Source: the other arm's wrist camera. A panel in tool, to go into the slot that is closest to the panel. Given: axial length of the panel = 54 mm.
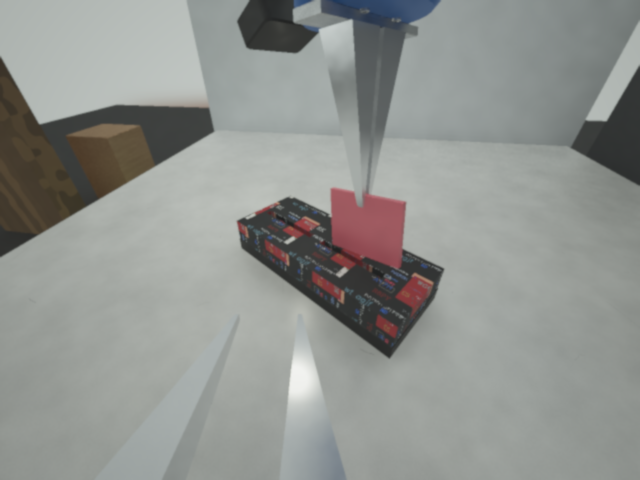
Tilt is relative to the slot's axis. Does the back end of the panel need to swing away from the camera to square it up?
No
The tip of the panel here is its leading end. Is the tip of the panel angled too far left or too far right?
Too far right
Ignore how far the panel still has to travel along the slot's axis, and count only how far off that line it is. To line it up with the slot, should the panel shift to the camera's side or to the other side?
the other side
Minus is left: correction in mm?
-11.0 mm
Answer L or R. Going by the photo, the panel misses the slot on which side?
R
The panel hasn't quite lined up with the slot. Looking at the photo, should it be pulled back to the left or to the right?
It should be pulled back to the left.
